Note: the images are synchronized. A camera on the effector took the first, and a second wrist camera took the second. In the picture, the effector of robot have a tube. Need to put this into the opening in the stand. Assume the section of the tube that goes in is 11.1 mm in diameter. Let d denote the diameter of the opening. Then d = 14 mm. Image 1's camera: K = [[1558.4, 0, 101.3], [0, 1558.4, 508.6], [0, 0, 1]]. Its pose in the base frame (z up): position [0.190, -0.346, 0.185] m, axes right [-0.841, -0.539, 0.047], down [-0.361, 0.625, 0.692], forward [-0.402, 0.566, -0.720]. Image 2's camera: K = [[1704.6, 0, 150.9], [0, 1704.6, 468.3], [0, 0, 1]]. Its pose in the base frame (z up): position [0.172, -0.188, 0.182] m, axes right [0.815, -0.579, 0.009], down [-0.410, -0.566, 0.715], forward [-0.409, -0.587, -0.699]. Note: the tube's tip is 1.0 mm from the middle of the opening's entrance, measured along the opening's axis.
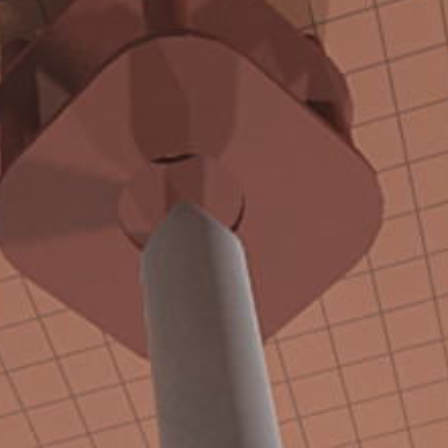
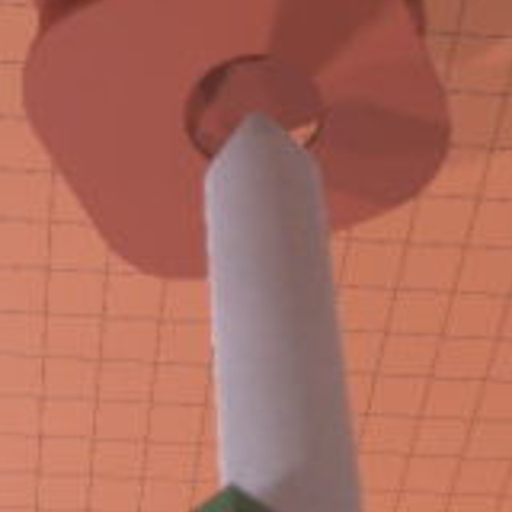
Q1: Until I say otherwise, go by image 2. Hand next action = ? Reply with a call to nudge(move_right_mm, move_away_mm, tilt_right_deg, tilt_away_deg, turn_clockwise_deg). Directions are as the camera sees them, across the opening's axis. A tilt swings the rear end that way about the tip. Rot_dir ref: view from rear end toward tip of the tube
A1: nudge(-0.3, -0.4, 0, 0, 0)
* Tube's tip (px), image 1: (184, 210)
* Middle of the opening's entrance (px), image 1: (181, 208)
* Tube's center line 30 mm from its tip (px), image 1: (210, 384)
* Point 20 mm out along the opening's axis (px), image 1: (198, 318)
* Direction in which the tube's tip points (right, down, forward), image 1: [-0.05, -0.69, 0.72]
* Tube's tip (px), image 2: (257, 124)
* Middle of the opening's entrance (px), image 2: (254, 115)
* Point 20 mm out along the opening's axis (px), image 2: (265, 239)
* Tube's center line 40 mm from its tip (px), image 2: (283, 399)
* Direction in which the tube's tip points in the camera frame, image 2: [-0.01, -0.72, 0.70]
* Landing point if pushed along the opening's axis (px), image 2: (257, 118)
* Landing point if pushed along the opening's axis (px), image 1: (183, 205)
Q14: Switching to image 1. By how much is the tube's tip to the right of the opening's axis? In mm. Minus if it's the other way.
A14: 0.2
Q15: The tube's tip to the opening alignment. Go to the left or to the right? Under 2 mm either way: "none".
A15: none
